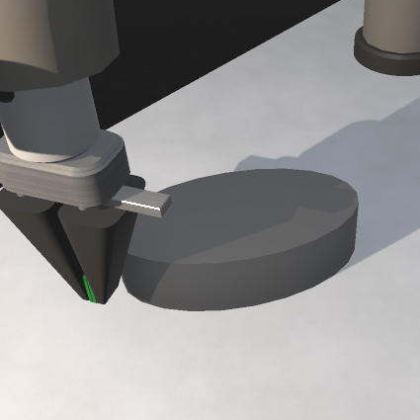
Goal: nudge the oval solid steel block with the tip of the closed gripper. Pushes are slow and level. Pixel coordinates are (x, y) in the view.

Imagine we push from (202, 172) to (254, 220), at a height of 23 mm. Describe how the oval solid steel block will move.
It slides, and turns clockwise by about 25° (seen from above).
